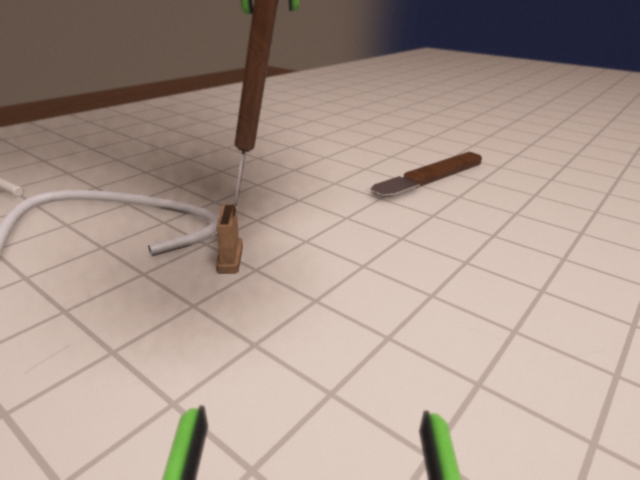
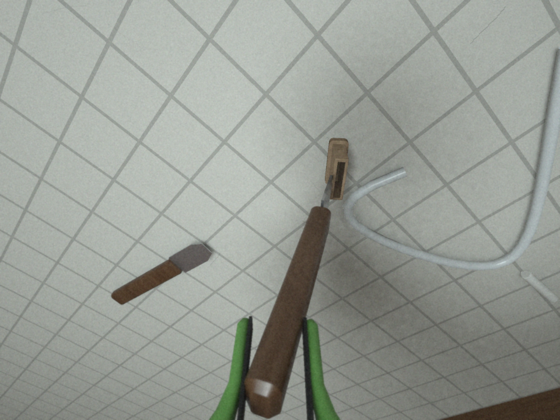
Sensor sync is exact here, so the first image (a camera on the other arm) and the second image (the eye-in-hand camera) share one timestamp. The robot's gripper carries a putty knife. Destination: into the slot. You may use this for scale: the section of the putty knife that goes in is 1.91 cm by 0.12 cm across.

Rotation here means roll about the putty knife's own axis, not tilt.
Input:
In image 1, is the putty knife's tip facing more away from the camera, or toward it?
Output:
away
